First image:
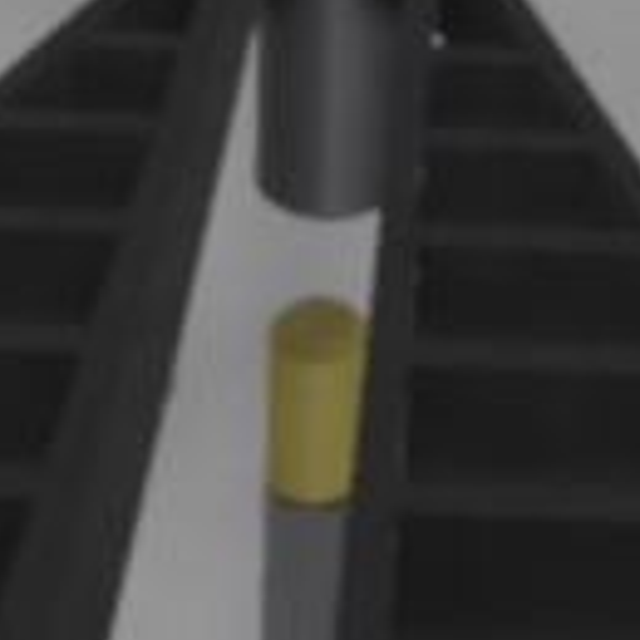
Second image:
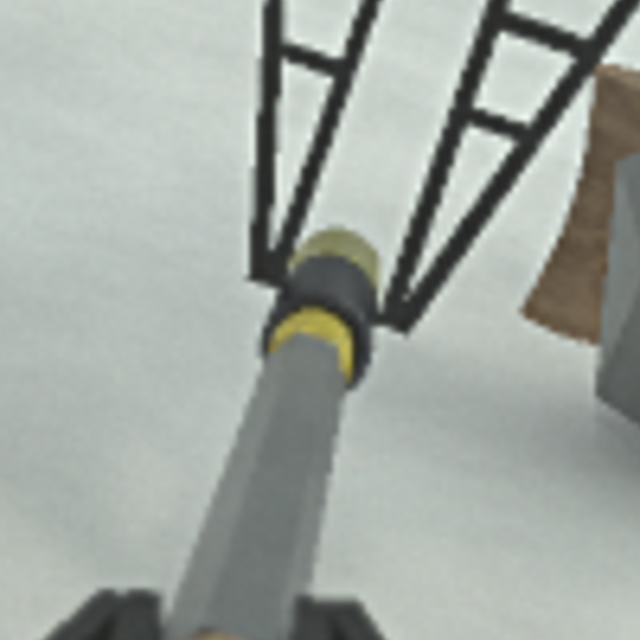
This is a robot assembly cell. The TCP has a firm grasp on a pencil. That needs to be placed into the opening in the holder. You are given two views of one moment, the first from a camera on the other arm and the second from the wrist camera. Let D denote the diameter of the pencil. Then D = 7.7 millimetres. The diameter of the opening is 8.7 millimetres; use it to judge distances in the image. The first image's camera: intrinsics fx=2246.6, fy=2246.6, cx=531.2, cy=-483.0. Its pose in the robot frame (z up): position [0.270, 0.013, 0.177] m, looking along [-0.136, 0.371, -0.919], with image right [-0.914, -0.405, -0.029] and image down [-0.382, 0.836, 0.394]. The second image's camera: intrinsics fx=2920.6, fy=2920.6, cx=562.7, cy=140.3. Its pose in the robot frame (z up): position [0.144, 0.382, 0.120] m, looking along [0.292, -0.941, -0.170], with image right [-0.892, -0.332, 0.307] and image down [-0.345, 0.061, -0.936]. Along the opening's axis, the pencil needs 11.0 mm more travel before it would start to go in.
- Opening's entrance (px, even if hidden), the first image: x=330, y=179
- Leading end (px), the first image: x=319, y=319
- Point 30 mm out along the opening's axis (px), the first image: x=320, y=518
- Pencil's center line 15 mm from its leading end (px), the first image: x=314, y=487
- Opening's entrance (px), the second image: x=316, y=347
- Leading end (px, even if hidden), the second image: x=312, y=349
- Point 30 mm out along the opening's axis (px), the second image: x=303, y=395
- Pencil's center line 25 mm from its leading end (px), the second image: x=301, y=390
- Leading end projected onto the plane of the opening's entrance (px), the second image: x=316, y=333
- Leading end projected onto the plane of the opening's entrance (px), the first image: x=322, y=190
